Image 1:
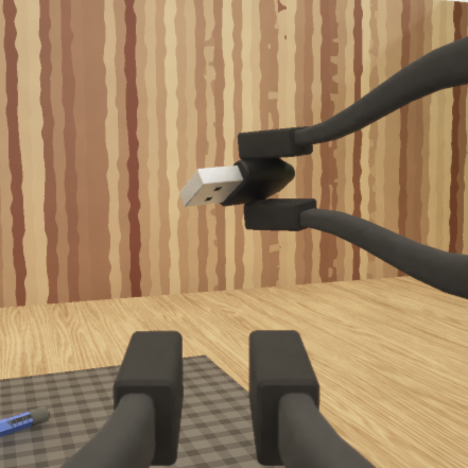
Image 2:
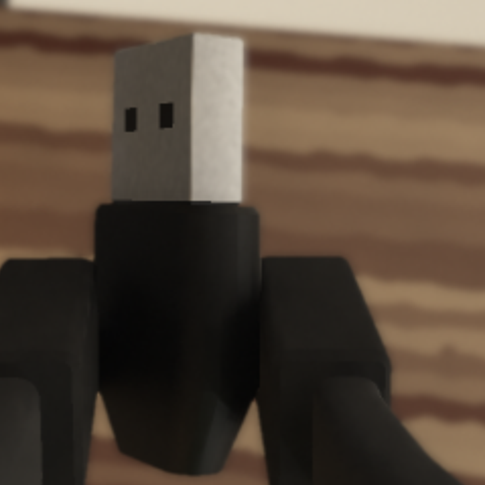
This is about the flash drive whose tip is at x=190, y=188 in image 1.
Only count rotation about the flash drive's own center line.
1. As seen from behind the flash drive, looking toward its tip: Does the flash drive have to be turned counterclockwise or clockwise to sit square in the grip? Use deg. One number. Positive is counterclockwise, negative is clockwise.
+31

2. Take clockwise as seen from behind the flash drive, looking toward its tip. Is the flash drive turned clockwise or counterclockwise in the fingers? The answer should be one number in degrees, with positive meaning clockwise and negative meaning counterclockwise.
+31
